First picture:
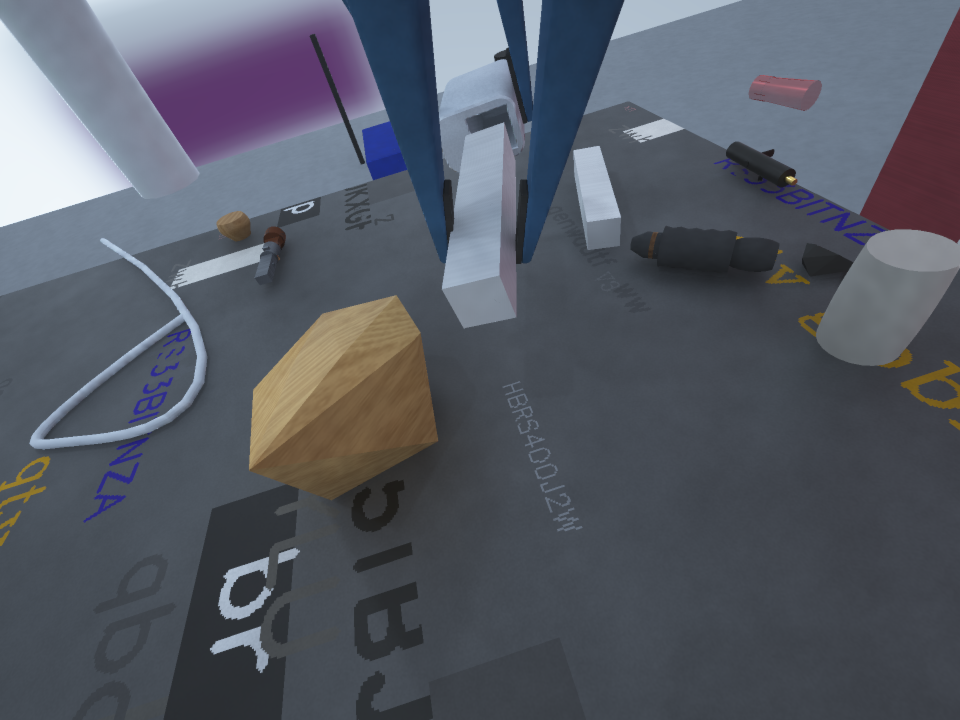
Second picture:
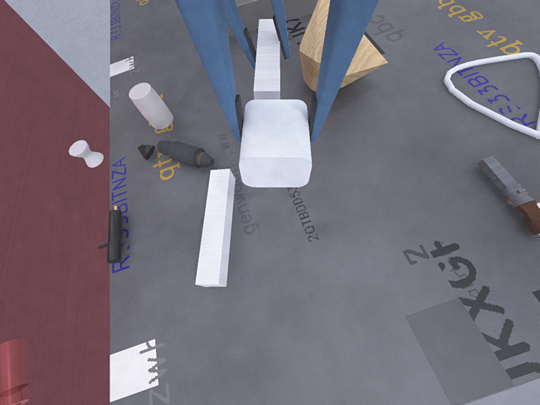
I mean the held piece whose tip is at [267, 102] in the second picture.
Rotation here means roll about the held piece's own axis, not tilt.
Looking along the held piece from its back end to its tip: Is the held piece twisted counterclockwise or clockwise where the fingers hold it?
counterclockwise
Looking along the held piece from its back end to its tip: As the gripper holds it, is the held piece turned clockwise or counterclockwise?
counterclockwise
